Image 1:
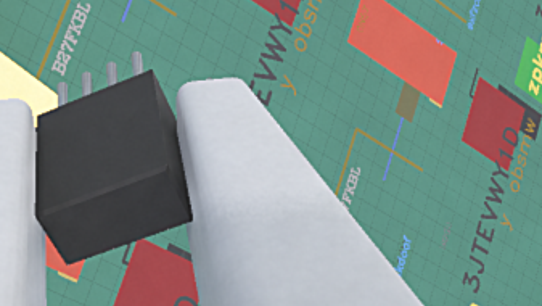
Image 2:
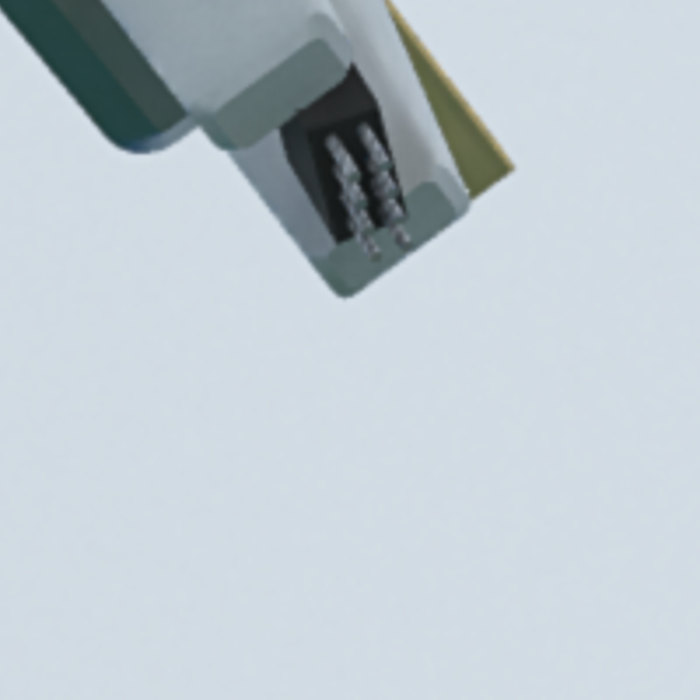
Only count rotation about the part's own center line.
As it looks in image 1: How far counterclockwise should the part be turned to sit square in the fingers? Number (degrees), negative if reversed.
-20
